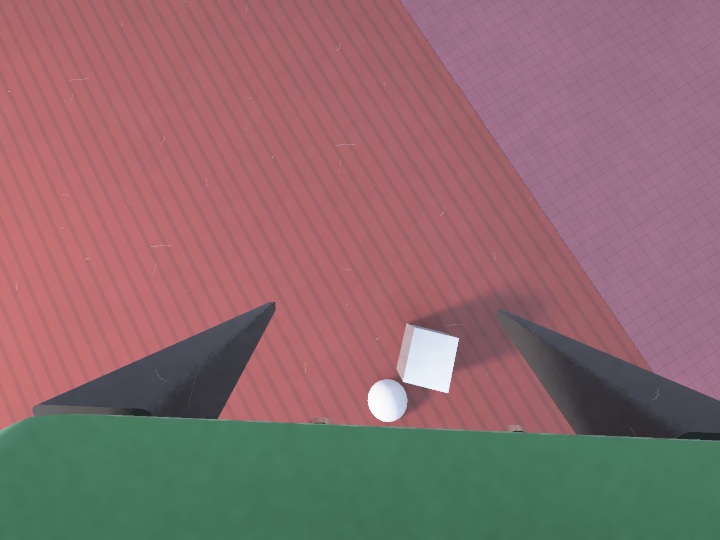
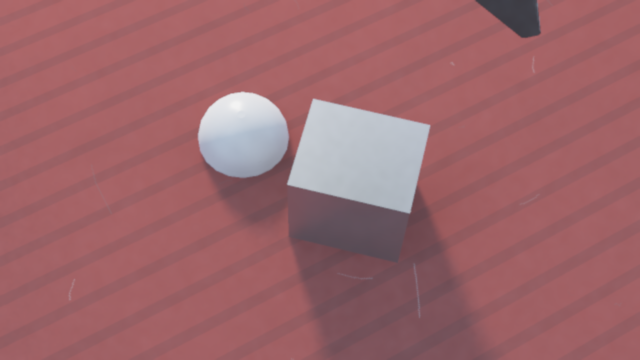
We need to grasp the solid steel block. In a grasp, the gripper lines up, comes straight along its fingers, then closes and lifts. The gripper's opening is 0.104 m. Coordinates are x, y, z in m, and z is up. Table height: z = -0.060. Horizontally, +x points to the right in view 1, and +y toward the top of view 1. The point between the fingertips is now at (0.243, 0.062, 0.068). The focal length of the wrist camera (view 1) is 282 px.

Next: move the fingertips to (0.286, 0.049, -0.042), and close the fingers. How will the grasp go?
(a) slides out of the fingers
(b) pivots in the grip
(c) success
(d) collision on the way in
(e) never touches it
c

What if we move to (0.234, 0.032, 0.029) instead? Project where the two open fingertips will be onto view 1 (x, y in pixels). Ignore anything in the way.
(278, 356) and (453, 362)

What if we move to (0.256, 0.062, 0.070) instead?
(300, 305) and (526, 313)

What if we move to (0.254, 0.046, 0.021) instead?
(314, 330) and (480, 336)

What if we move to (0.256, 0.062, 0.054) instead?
(307, 305) and (507, 312)

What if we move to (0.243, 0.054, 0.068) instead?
(275, 322) and (497, 330)

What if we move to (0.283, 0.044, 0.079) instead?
(358, 350) and (606, 359)

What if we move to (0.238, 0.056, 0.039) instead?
(281, 315) and (463, 322)

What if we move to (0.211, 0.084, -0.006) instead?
(263, 275) and (403, 280)
